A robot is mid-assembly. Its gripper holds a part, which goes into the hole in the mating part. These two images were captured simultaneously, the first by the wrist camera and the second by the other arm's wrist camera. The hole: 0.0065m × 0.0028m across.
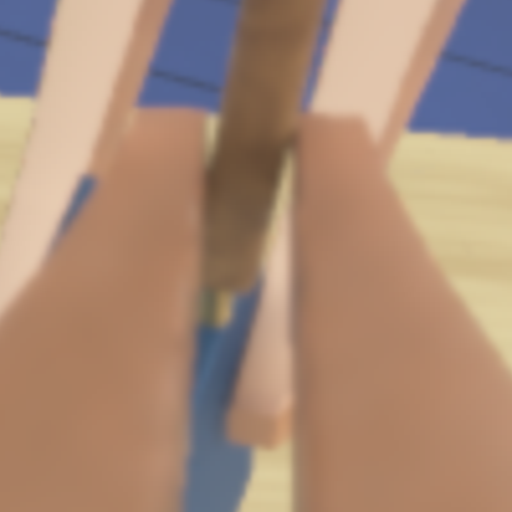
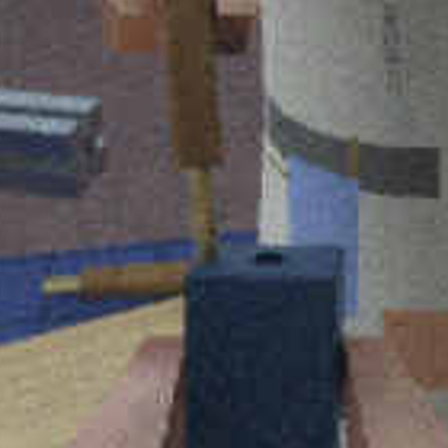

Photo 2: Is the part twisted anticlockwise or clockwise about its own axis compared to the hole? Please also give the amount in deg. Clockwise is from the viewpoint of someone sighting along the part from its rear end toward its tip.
9° anticlockwise
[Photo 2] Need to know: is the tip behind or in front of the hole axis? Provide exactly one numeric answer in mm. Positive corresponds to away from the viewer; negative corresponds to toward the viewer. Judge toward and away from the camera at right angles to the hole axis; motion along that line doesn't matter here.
-2
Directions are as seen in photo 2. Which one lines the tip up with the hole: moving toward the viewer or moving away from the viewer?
Away
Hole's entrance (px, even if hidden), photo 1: (130,300)
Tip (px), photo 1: (218,293)
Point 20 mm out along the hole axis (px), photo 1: (123,147)
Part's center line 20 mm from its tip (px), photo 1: (250,147)
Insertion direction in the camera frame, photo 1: [-0.03, 0.55, 0.84]
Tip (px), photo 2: (207,258)
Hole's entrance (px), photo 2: (268,258)
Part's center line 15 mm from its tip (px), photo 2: (191,99)
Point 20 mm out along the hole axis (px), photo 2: (270,46)
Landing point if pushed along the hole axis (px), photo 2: (207,261)
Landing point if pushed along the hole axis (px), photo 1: (218,295)
